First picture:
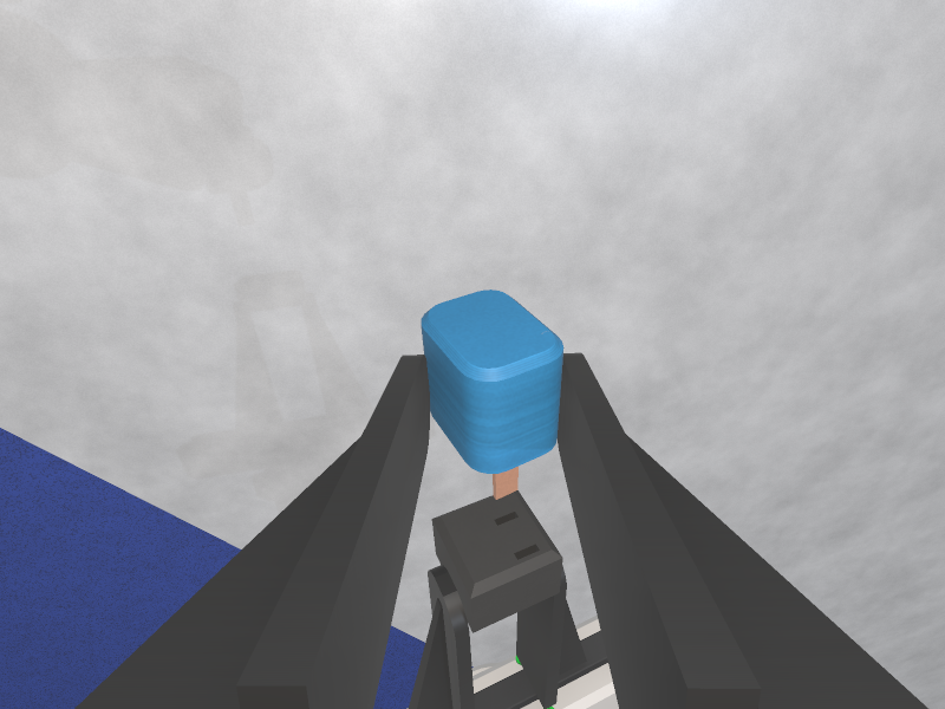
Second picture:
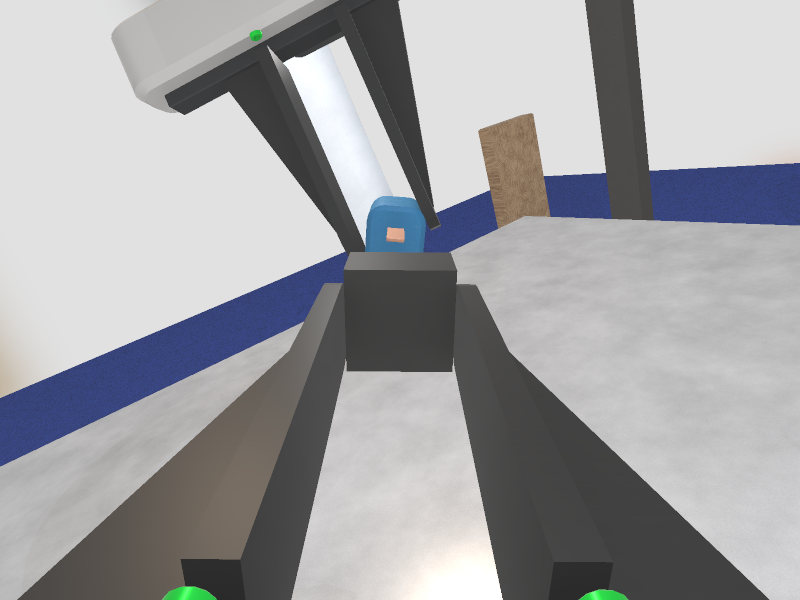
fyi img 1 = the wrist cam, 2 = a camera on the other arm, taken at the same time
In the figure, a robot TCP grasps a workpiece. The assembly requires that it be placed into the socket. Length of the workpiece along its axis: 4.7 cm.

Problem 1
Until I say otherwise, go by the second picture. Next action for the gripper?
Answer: Twist the workpiece 4° clockwise, as seen from its rear end. Move the workpiece 8 mm to the right and 1 mm away from the viewer. Then slide it straight in.

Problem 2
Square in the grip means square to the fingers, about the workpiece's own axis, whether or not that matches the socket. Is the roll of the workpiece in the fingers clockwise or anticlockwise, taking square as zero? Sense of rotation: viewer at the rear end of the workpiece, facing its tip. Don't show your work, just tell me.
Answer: Anticlockwise
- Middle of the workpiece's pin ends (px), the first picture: (492, 476)
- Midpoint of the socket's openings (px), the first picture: (516, 534)
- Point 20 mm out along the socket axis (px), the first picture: (517, 489)
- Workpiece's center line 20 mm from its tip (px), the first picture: (491, 419)
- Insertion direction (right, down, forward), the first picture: [0.03, 0.80, 0.59]
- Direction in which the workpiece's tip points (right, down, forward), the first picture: [0.03, 0.81, 0.59]
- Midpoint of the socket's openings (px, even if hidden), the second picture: (417, 286)
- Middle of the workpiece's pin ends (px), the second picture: (394, 257)
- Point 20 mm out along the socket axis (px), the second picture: (416, 267)
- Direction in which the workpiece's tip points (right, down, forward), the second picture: [0.00, 0.33, -0.95]
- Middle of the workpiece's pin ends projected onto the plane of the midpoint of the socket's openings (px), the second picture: (392, 283)
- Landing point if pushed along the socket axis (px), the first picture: (494, 546)
